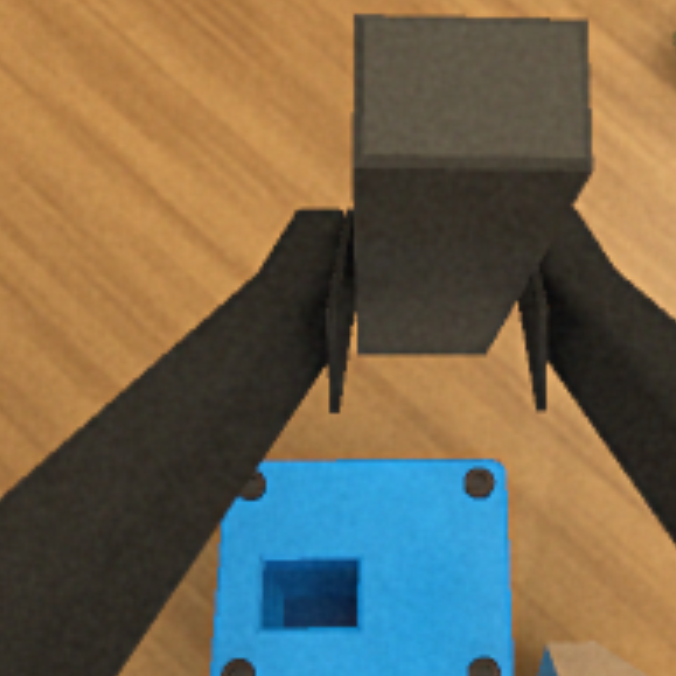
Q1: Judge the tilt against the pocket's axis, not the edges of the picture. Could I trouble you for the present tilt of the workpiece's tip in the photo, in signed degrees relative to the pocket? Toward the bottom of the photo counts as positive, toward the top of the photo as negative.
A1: -12°
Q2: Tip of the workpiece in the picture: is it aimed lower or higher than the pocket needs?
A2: higher
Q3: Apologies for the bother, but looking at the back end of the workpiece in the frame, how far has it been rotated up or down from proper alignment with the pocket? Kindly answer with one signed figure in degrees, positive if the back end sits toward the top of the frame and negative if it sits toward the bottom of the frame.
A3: -12°
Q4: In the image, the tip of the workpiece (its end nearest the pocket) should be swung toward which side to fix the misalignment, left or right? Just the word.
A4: right
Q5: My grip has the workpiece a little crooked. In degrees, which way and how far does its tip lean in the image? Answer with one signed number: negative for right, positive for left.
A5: 3°
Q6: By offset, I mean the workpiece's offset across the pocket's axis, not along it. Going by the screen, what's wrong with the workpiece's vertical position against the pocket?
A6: It's high
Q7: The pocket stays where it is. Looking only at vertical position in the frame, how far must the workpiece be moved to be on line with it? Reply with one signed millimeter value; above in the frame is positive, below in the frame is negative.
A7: -21 mm
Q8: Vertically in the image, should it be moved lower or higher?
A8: Lower
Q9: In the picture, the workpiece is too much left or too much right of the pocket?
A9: Too much right
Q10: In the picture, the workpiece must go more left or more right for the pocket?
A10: More left
